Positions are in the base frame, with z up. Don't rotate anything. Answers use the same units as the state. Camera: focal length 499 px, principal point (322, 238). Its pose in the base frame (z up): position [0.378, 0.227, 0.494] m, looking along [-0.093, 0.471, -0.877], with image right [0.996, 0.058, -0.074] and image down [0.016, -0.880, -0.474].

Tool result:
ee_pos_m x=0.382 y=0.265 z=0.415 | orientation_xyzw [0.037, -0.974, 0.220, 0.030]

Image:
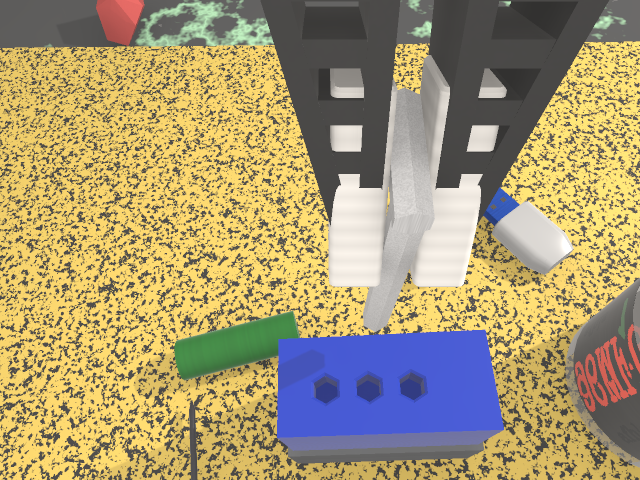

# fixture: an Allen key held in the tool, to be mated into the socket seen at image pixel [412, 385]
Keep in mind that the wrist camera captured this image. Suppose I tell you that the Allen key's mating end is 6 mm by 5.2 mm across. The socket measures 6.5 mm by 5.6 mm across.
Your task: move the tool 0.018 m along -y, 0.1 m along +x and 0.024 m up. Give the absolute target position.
x=0.482 y=0.247 z=0.439
